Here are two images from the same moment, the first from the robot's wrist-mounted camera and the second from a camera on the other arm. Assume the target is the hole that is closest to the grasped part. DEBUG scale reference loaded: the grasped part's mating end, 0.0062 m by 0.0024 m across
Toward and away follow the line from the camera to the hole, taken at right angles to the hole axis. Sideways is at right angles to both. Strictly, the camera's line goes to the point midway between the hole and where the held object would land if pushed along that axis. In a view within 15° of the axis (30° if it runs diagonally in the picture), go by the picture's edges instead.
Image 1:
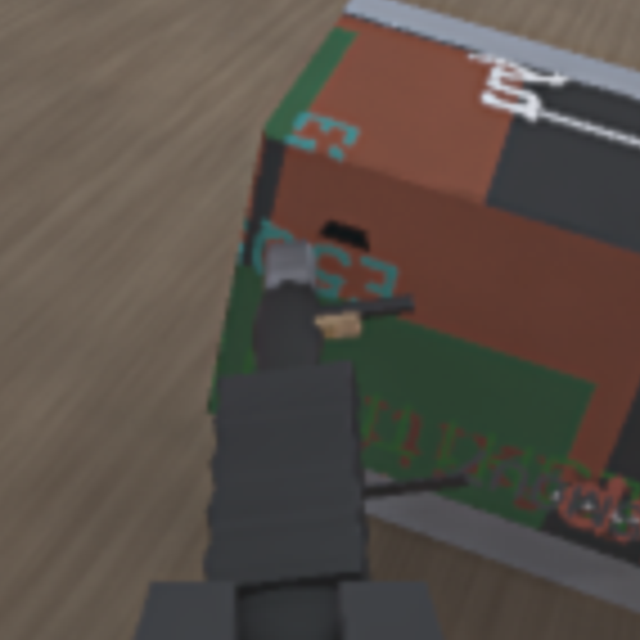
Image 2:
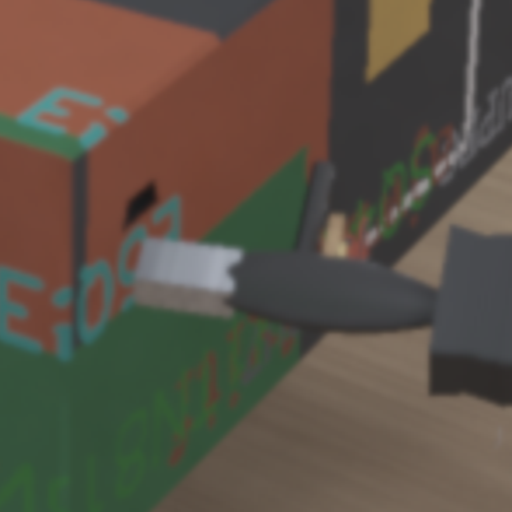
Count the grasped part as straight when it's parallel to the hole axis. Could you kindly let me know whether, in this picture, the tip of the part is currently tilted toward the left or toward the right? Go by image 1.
The tip is tilted toward the left.
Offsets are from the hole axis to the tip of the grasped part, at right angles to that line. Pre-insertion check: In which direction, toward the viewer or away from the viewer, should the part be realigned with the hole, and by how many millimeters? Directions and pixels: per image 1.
Toward the viewer, 3.6 mm
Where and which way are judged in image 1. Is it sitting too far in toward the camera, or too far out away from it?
Too far out away from it
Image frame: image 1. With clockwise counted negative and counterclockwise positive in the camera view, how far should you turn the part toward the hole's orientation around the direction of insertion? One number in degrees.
-20°
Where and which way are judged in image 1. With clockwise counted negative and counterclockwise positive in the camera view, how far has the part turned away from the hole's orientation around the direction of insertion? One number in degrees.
+20°
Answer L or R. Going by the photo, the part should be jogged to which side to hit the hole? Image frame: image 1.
R
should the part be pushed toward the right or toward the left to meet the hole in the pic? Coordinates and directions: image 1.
toward the right
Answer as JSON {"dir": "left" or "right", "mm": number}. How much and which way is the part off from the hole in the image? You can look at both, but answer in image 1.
{"dir": "left", "mm": 5.1}
